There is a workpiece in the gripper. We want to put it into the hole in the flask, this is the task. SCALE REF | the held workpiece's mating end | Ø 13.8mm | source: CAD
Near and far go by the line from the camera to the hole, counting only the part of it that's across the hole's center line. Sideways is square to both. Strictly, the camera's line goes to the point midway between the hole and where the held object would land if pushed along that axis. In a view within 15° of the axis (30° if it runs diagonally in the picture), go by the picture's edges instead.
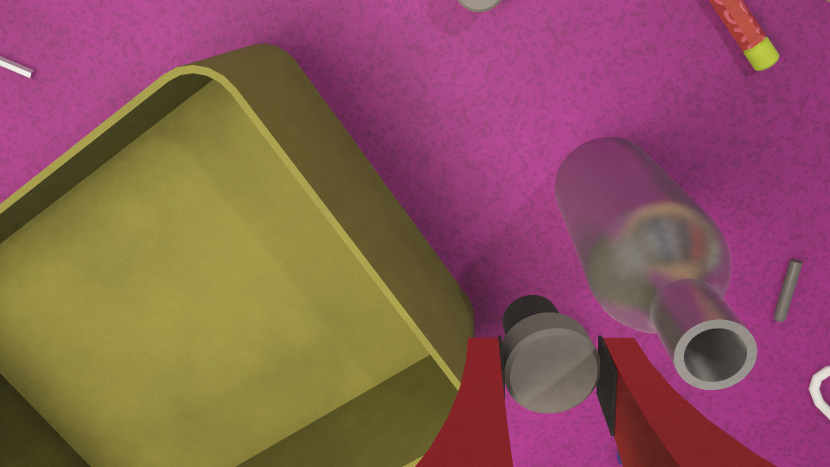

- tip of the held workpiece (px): (530, 320)
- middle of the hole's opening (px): (715, 355)
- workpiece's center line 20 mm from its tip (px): (550, 366)
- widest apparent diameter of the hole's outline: 64 px
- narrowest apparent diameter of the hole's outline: 52 px
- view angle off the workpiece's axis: 29 degrees
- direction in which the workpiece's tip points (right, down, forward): [-0.04, -0.33, 0.94]
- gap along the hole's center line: 5.1 mm
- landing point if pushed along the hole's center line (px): (528, 310)
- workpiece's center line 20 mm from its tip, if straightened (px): (538, 366)
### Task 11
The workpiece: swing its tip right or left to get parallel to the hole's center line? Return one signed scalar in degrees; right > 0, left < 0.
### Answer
6
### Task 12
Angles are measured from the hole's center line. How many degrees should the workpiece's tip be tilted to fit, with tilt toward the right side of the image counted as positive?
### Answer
6°
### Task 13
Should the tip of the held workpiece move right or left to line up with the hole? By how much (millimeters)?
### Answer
right, 35.3 mm
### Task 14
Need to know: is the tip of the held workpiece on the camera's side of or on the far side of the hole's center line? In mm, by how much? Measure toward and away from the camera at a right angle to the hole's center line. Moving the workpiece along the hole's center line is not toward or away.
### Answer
camera's side, 28.2 mm
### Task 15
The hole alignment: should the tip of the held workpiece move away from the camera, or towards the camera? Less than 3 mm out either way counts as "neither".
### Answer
away
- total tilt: 7 degrees
